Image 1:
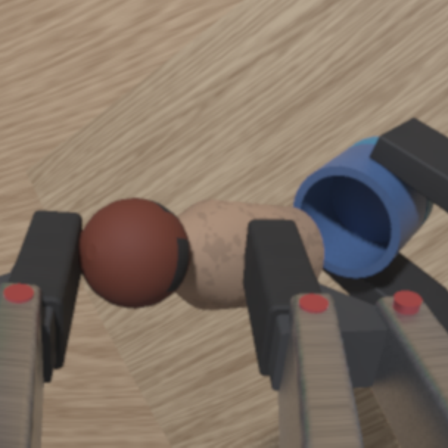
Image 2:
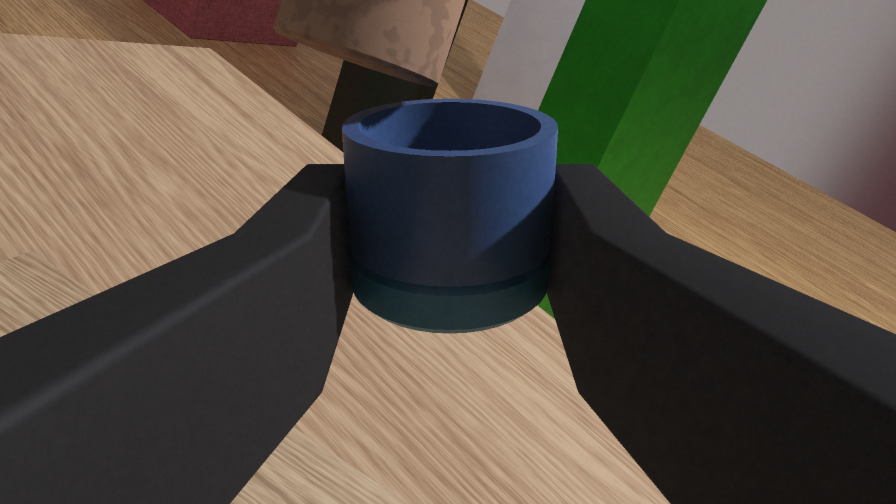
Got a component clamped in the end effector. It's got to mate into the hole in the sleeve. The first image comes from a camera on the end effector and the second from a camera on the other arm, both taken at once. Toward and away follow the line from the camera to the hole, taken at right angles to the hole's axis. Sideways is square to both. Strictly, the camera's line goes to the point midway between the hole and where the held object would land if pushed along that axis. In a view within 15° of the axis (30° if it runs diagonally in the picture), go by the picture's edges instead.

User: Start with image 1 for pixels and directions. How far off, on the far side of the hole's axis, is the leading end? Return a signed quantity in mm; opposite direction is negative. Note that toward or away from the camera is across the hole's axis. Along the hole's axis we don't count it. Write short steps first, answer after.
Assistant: Image 1: leading end at [283, 254], hole at [344, 223]
Image 2: leading end at [356, 60], hole at [449, 123]
Let g be the gap along the axis, d the offset away from image 1's camera, and s the offset downward in image 1
s ≈ -3.4 mm
In image 1 it looks 15.6 mm out along the axis: 0.59 g + 0.81 d + 0.01 s = 15.6
In image 2 it looks 8.5 mm out along the axis: 0.97 g + 0.08 d - 0.25 s = 8.5
Solving: g = 6.7 mm, d = 14.4 mm
Answer: +14.4
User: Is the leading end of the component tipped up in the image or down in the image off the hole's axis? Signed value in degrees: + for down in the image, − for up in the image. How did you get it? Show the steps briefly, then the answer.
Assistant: Leading end at [283, 254]
50 mm back along its center line: [125, 252]
If it were straight, that would be at [137, 360]
The difference has a component of 93.1 px up in the image
At about 5.4 px/mm, that's 93.1 / 5.4 = 17.2 mm
Its back end leans asin(17.2 / 50) = 20° that way, so its leading end points down in the image
Answer: +20
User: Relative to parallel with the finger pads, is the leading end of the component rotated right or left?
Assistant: Right
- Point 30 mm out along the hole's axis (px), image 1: [274, 281]
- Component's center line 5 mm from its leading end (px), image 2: [367, 23]
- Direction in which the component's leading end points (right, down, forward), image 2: [-0.31, 0.94, 0.16]
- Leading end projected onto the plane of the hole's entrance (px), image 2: [358, 108]
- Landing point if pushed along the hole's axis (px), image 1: [297, 243]
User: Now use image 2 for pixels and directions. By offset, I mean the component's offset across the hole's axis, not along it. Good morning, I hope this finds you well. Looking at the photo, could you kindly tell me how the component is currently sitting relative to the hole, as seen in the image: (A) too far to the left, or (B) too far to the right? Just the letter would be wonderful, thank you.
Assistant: A
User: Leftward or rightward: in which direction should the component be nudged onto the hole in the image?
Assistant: Rightward
